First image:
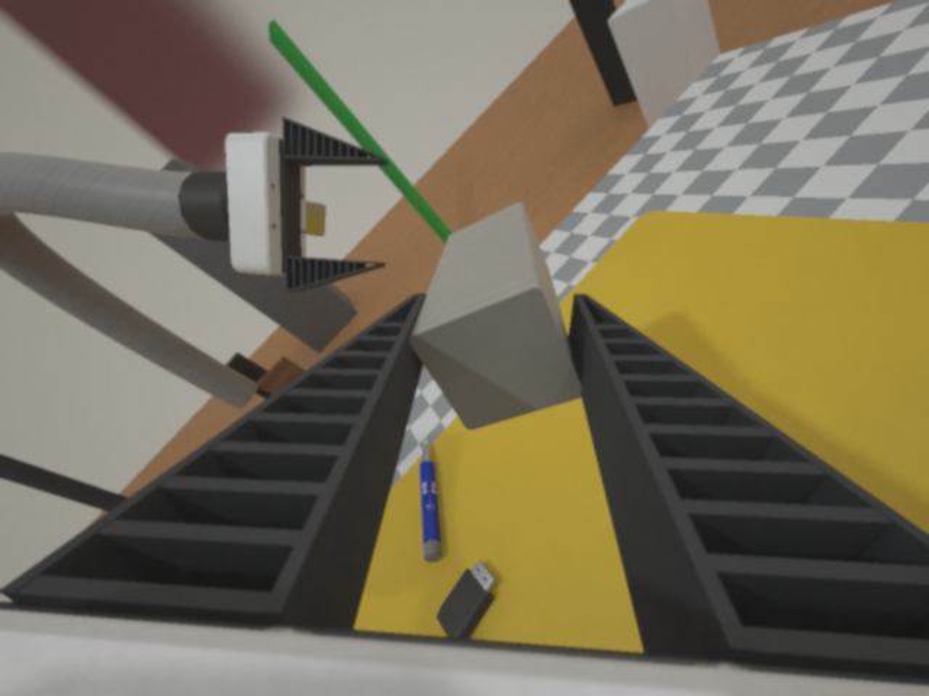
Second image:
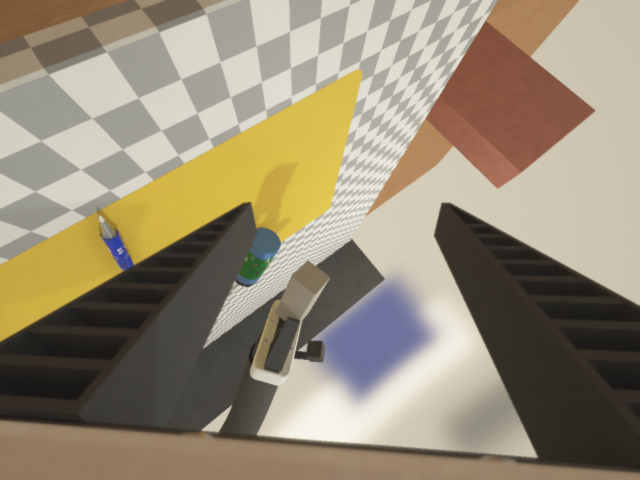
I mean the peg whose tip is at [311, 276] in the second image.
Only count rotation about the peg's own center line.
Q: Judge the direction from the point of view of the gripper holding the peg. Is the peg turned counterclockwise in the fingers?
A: yes
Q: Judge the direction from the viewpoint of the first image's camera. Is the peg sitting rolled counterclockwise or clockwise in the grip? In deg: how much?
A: 24° counterclockwise
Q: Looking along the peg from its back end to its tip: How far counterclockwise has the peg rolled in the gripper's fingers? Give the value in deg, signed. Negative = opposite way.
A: +24
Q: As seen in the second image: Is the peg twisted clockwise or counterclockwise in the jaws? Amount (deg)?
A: 24° clockwise
